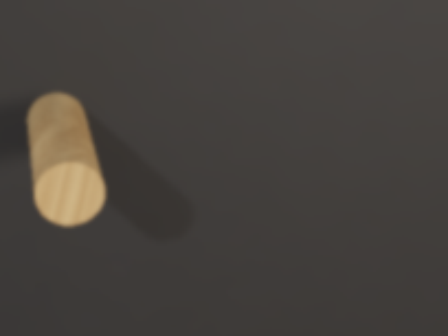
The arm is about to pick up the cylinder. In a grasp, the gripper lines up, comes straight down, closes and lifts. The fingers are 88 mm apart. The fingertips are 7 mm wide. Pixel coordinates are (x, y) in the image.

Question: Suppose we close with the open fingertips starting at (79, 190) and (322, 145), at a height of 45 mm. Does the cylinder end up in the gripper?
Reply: No
